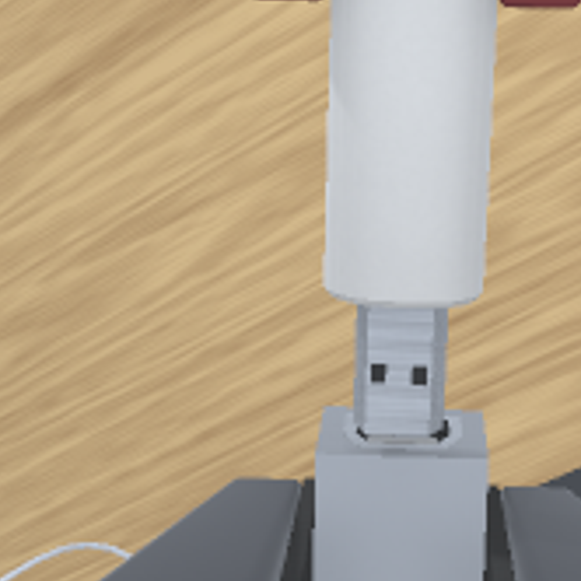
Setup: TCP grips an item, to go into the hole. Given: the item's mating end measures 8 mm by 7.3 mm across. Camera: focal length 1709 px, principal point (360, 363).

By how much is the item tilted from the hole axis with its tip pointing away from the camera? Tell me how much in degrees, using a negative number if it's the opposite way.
0
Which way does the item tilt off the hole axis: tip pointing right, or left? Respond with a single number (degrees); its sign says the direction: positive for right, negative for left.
0
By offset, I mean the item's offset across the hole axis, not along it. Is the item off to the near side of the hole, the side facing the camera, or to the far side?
near
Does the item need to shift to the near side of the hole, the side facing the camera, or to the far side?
far
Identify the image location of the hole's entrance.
(402, 431)
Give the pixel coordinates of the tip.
(398, 425)
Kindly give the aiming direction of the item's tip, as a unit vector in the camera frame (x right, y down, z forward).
[-0.03, 0.96, 0.26]
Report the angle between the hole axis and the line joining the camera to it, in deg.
72
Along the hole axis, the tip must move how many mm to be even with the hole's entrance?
2.8 mm
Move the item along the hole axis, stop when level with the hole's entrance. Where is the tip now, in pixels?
(397, 455)
